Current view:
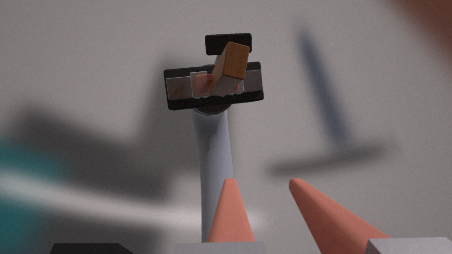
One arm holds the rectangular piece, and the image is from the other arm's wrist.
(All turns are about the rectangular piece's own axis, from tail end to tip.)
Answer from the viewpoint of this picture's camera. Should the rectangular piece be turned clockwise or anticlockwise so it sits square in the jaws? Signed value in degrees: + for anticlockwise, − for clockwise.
+17.4

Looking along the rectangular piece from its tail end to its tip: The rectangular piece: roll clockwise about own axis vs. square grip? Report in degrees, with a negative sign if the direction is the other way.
-17.4

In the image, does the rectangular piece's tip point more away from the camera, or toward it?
toward

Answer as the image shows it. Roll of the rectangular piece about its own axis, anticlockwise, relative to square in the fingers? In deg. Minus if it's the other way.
-17.4
